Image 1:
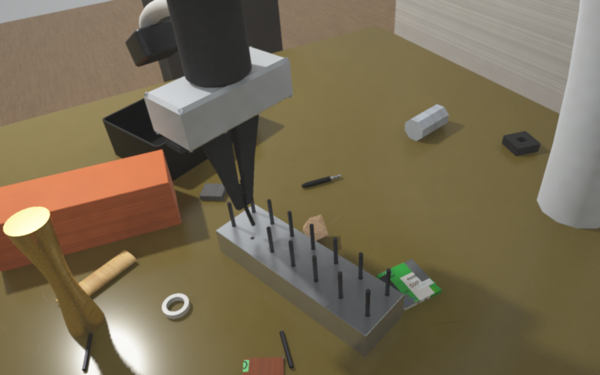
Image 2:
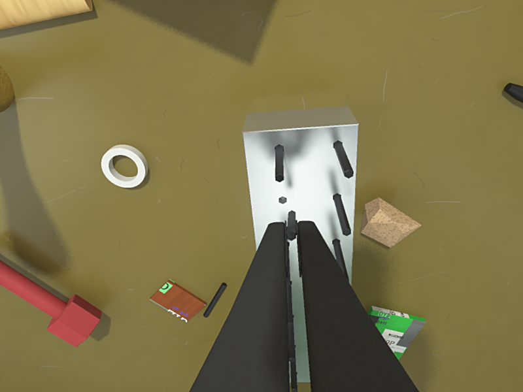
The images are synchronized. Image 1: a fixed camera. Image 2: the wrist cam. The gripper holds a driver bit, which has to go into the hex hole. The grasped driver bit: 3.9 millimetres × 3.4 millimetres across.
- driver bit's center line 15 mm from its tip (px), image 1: (247, 211)
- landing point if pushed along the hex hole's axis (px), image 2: (291, 199)
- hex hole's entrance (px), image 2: (282, 200)
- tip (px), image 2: (292, 214)
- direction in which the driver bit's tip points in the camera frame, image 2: [0.09, -0.19, 0.98]
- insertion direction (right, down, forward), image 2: [0.04, -0.49, 0.87]

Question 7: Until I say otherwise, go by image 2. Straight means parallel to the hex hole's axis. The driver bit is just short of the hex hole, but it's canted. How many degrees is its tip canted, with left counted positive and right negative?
-2°

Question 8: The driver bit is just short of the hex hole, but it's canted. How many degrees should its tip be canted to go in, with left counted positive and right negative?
+2°
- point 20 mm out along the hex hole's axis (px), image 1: (249, 222)
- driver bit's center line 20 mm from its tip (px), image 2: (291, 225)
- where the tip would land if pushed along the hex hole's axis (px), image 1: (255, 235)
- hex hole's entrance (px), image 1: (252, 238)
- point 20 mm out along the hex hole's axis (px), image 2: (283, 223)
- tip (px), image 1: (253, 225)

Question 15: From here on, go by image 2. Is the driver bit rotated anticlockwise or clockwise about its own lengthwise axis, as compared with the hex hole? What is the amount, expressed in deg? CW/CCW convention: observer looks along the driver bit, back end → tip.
Hard to tell from this view: probably between 29 degrees clockwise and 6 degrees anticlockwise. A closer look or another angle would help.

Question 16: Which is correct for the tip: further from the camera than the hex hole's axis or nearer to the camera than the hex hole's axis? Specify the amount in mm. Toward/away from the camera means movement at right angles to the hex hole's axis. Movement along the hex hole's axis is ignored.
0.2 mm nearer
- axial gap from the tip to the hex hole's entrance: 13.3 mm
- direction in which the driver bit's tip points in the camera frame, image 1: [0.32, 0.85, 0.42]

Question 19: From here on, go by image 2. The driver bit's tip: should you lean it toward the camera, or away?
toward

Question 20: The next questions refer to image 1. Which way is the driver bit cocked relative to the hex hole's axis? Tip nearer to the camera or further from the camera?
nearer

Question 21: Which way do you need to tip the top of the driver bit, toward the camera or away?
toward
